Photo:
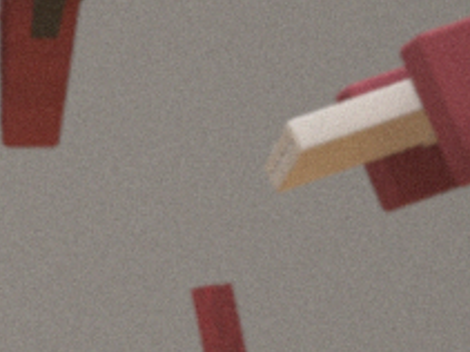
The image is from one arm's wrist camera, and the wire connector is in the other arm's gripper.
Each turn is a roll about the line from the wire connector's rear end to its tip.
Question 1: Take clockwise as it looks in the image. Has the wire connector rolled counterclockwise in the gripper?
Yes
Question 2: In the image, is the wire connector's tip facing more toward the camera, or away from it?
Toward
